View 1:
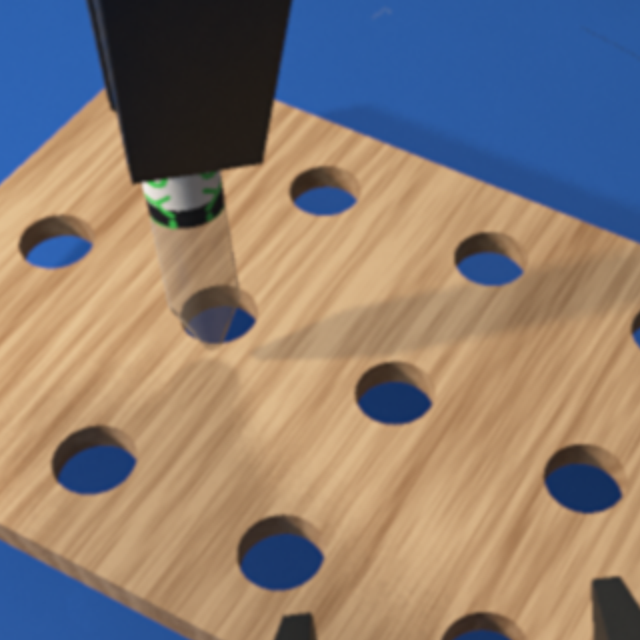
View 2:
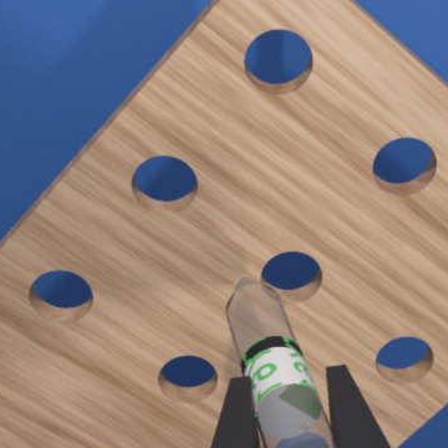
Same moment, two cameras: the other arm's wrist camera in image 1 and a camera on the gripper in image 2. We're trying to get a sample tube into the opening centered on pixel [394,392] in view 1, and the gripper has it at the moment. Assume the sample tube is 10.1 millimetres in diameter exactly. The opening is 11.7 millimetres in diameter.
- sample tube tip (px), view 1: (212, 344)
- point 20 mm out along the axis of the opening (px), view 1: (394, 302)
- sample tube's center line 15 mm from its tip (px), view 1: (198, 265)
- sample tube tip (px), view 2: (244, 282)
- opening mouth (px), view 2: (188, 379)
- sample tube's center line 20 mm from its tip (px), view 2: (265, 344)
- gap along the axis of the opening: 3.7 mm
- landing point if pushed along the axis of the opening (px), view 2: (244, 271)
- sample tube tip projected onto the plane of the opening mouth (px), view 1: (215, 360)
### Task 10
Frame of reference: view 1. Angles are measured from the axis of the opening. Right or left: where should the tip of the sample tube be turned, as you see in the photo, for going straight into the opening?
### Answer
left
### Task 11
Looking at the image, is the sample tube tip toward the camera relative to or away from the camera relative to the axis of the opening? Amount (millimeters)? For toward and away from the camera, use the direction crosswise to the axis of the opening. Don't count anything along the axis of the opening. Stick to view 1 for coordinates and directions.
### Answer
8.8 mm away
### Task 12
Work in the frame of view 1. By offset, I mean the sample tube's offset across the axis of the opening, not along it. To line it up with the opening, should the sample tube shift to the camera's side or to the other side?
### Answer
the camera's side
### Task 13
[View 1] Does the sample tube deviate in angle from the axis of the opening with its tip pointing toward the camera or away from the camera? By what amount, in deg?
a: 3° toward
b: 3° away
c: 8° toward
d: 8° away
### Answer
c
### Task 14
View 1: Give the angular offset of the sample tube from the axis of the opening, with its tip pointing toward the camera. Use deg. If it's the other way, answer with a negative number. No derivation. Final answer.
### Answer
+8
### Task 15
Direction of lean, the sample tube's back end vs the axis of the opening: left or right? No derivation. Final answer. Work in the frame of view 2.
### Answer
right
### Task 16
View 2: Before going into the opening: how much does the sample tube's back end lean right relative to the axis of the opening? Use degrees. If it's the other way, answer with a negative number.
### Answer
+8
